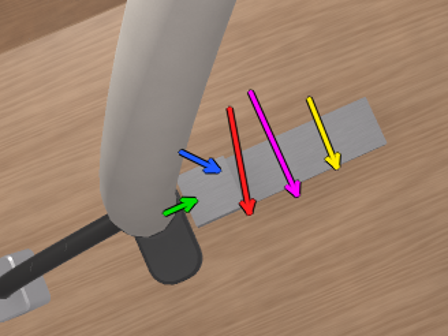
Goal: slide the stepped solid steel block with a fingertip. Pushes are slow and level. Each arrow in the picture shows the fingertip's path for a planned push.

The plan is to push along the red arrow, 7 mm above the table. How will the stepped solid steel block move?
It slides, and turns counterclockwise by about 30° (seen from above).
